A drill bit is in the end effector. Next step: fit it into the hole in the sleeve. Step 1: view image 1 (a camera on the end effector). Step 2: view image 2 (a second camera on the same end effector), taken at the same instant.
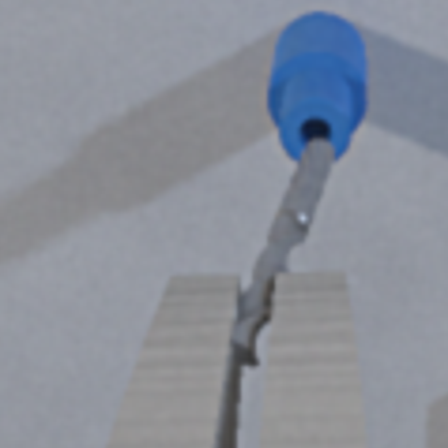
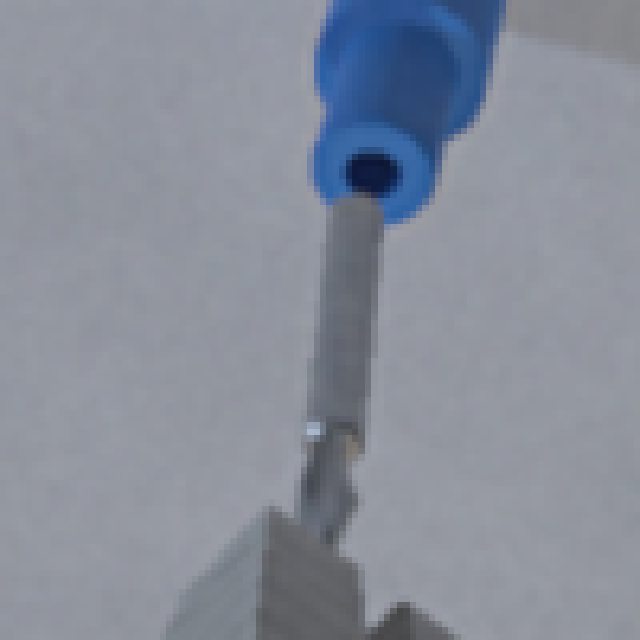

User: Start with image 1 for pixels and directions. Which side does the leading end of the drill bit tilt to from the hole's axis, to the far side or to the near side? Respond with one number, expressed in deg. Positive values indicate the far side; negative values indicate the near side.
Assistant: -0.7

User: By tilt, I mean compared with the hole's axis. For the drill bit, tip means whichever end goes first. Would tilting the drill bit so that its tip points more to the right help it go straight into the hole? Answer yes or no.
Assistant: no

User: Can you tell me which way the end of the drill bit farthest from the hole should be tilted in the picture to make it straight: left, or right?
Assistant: Right
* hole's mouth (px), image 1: [315, 133]
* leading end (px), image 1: [319, 153]
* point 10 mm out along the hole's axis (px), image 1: [313, 161]
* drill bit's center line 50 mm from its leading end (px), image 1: [244, 343]
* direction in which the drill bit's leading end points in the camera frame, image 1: [0.10, -0.28, 0.95]
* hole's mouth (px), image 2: [372, 175]
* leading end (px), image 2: [356, 214]
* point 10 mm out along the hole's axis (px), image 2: [350, 254]
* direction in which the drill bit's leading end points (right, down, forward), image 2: [0.01, -0.60, 0.80]
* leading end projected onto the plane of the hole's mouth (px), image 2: [370, 166]
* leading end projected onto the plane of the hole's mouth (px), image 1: [320, 136]
